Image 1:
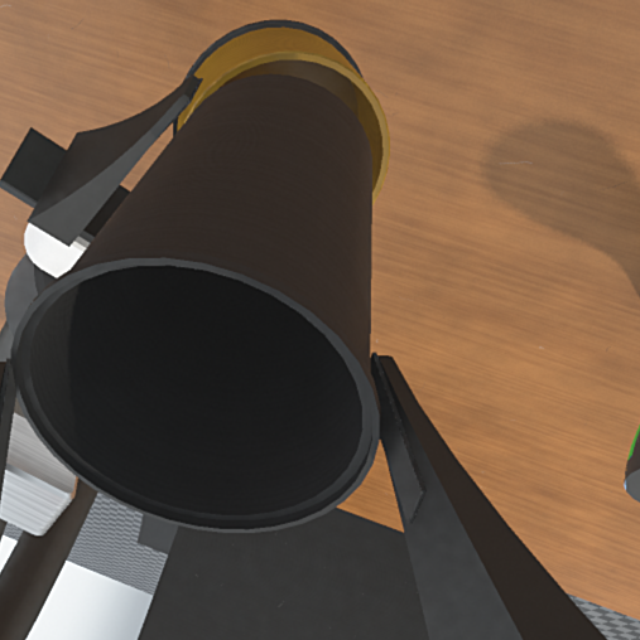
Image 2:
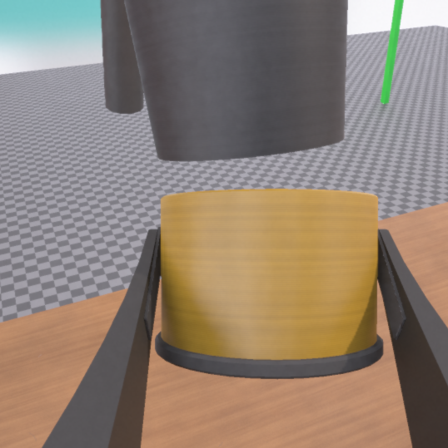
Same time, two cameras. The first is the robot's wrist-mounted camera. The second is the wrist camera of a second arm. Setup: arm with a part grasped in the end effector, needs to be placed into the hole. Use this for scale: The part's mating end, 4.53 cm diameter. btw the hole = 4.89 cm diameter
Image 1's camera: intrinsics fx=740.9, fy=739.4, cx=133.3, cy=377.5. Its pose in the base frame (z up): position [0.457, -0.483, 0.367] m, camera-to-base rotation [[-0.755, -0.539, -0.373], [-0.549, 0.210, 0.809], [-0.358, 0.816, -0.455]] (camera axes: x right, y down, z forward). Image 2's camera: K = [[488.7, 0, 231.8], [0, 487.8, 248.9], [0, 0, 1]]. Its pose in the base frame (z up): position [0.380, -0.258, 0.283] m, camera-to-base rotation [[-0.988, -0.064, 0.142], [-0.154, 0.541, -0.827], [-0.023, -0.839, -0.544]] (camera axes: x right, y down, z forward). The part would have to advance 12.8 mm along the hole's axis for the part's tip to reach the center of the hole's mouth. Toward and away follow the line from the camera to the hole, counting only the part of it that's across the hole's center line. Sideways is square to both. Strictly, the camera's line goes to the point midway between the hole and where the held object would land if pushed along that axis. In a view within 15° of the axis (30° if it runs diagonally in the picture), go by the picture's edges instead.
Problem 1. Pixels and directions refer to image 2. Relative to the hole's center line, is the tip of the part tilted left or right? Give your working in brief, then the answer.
Tip at [249, 146]
30 mm back along its center line: [237, 13]
If it were straight, that would be at [249, 23]
The difference has a component of 11.4 px left
At about 4.23 px/mm, that's 11.4 / 4.23 = 2.7 mm
Its back end leans asin(2.7 / 30) = 5° that way, so its tip points right
So: right
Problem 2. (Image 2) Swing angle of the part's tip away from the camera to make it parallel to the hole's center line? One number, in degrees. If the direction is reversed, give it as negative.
-16
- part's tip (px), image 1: [270, 172]
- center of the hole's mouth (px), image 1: [281, 164]
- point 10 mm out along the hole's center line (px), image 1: [285, 178]
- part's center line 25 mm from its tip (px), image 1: [250, 228]
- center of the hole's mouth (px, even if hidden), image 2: [267, 198]
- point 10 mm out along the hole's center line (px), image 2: [267, 158]
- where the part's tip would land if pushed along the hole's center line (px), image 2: [249, 198]
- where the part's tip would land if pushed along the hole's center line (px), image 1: [266, 155]
